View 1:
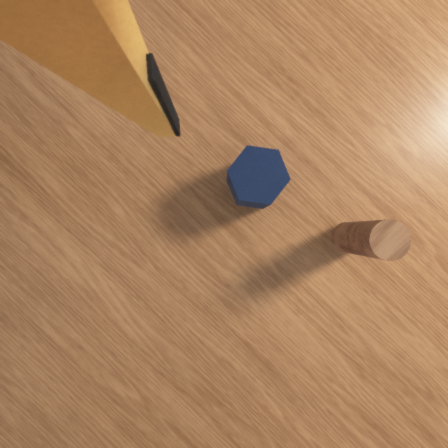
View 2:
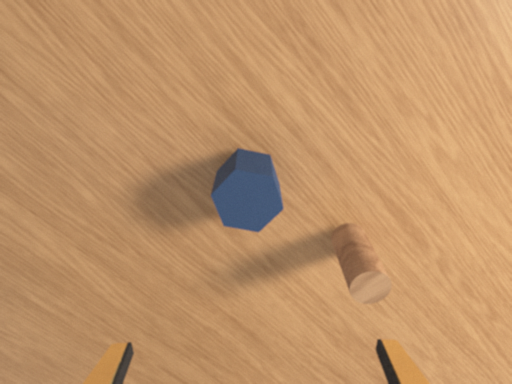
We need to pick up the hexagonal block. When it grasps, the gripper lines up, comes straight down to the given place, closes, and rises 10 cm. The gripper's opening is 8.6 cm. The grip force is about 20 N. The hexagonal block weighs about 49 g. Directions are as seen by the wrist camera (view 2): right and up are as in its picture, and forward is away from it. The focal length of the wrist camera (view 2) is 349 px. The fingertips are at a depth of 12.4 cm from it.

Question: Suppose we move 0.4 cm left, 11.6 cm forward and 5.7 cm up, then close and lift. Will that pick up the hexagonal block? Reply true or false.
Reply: true
